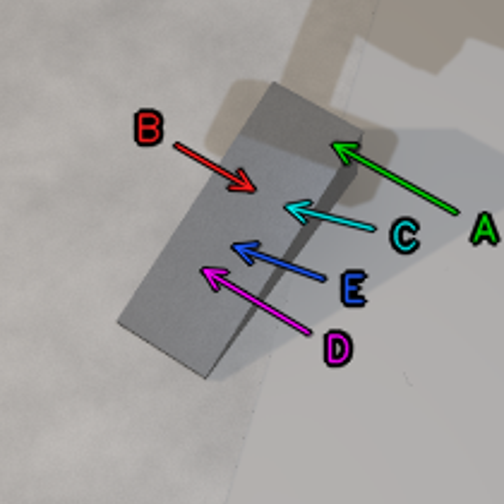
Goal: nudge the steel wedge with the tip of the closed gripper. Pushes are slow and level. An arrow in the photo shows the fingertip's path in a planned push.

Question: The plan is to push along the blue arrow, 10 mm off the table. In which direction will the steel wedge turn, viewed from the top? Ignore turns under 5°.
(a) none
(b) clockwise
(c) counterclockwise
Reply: b
